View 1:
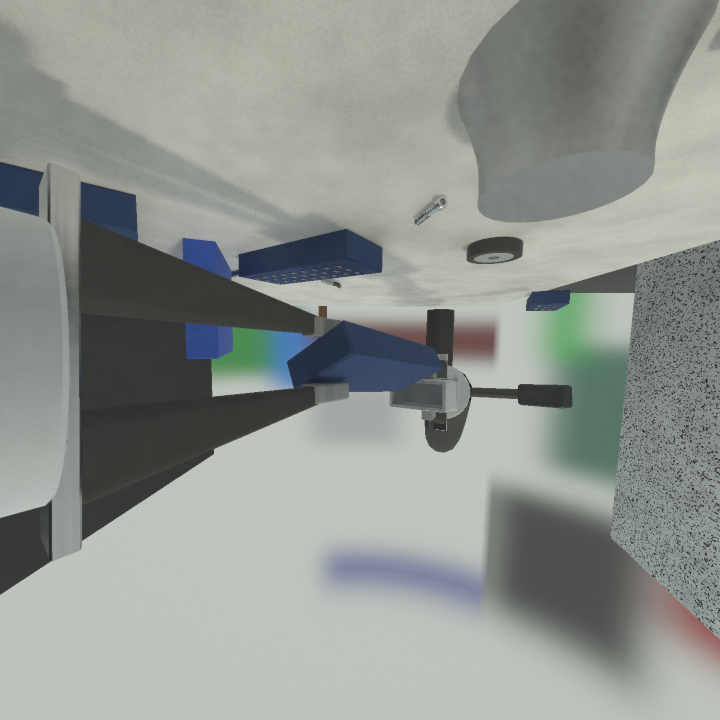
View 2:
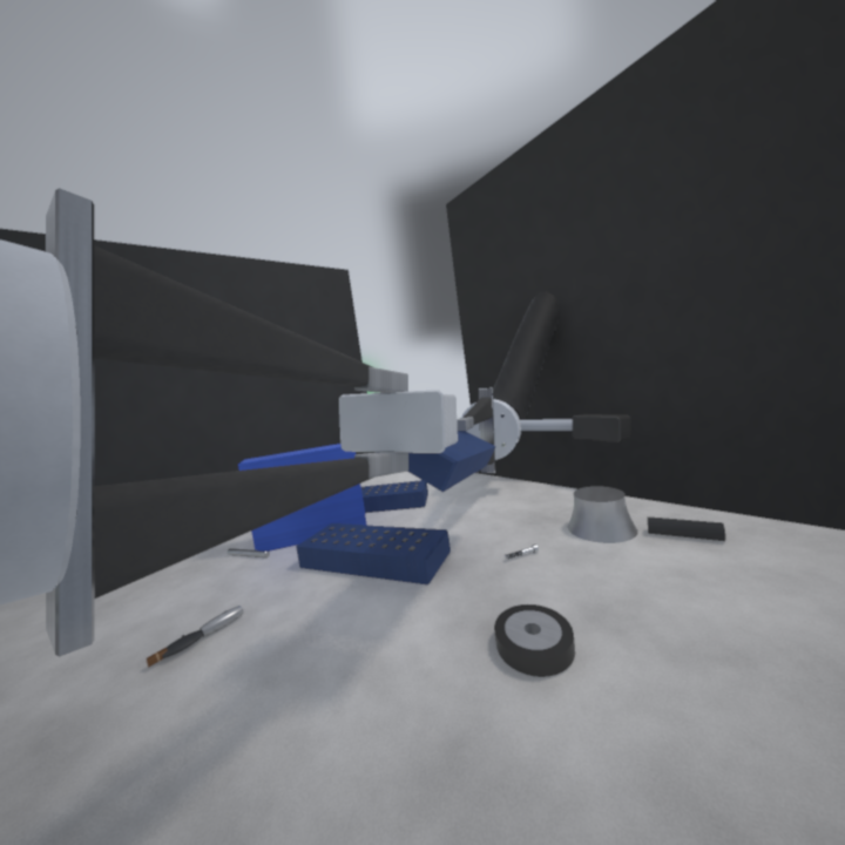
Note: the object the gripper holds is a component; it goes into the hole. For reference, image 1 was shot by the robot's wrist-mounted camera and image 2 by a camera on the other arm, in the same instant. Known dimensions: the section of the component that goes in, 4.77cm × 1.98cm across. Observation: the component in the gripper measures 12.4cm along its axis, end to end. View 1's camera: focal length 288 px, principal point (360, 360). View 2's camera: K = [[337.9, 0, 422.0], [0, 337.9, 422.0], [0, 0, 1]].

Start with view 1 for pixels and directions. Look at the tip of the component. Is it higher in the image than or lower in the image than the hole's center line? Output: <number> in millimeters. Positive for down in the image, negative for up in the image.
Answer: -21.3

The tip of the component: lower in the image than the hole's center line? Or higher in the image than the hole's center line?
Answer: Higher

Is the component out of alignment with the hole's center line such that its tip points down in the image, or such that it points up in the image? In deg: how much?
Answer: Down, 3°

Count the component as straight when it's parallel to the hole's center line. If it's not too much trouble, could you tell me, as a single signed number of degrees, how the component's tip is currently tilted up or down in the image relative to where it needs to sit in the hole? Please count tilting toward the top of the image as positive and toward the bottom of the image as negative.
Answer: -3°

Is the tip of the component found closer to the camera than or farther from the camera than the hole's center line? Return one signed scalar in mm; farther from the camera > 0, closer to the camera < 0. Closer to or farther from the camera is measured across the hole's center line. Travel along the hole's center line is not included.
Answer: -2.8

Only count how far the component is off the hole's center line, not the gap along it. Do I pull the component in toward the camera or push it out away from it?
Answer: Push it out away from the camera, 2.8 mm.

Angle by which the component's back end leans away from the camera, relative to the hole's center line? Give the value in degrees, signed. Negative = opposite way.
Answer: -1

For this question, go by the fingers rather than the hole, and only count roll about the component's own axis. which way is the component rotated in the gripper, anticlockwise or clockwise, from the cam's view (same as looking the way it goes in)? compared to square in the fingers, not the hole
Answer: anticlockwise

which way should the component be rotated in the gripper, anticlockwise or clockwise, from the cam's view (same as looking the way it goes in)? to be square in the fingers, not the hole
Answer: clockwise

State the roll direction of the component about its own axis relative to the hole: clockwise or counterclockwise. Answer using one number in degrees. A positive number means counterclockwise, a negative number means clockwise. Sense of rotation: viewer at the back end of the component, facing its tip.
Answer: 27

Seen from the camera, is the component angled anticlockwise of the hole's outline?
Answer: Yes
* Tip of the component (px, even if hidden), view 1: (415, 370)
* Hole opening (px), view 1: (415, 394)
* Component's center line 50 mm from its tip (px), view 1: (386, 366)
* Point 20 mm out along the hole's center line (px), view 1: (405, 396)
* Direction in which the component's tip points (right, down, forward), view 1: [0.59, 0.08, 0.80]
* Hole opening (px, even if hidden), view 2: (410, 419)
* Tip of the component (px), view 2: (413, 457)
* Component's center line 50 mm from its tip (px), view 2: (441, 450)
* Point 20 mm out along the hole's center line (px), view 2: (423, 418)
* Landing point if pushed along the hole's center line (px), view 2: (412, 457)
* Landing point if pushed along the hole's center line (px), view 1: (416, 370)
